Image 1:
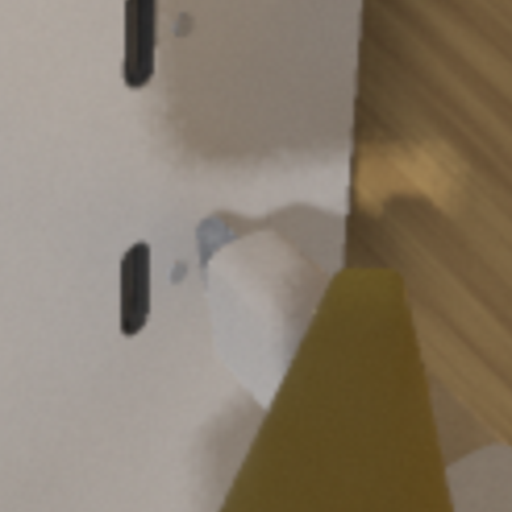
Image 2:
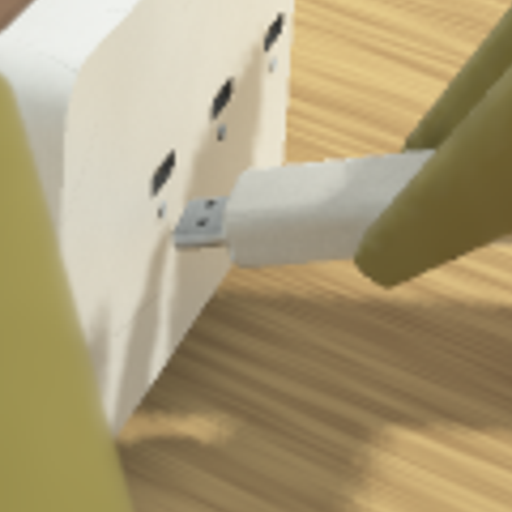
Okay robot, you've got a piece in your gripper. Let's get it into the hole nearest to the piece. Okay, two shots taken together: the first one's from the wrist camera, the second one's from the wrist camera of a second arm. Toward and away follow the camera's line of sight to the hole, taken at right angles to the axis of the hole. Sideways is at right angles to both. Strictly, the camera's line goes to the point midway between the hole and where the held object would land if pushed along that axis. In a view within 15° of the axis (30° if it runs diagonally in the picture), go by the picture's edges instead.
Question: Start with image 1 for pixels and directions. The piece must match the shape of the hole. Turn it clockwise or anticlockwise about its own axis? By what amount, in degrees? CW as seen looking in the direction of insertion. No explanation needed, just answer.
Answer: Clockwise, 10°
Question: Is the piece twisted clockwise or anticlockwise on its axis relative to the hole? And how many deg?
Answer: Anticlockwise, 10°
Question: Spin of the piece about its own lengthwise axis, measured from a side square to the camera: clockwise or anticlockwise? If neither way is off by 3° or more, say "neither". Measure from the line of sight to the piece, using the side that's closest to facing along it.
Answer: Clockwise
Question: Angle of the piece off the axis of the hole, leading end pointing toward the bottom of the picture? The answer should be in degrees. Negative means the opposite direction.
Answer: -11
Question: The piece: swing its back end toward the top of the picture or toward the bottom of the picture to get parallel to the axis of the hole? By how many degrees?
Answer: Up, 11°
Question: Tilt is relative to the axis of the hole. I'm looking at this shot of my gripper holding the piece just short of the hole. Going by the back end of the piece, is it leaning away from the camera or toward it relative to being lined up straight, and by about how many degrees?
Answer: Toward the camera, 12°
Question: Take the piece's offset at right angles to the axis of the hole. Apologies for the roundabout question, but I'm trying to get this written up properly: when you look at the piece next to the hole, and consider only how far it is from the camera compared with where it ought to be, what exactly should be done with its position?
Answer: Move it closer to the camera
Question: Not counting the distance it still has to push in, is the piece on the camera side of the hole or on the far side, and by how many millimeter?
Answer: On the far side, 4.0 mm.
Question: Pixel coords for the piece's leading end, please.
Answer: [211, 255]
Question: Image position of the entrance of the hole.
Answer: [135, 289]
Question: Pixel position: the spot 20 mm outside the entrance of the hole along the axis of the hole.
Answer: [306, 386]
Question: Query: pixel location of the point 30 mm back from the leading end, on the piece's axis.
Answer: [395, 444]
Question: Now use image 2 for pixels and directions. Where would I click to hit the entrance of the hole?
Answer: [162, 173]
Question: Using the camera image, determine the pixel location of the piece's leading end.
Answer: [182, 225]
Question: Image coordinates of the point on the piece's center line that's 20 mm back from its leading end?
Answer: [349, 208]
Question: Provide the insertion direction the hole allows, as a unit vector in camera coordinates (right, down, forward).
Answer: [-0.95, -0.15, 0.26]
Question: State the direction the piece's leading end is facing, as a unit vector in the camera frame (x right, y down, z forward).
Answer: [-0.92, 0.12, 0.37]
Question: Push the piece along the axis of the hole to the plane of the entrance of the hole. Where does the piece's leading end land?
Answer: [164, 222]
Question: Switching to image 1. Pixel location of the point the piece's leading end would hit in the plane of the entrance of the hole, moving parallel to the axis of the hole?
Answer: [195, 246]
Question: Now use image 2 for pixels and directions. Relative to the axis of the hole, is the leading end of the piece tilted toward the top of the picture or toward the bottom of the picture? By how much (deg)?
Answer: Down, 15°
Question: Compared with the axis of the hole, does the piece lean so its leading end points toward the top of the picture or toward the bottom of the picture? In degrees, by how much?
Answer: Down, 15°
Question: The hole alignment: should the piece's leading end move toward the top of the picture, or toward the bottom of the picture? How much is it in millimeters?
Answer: Up, 5.3 mm
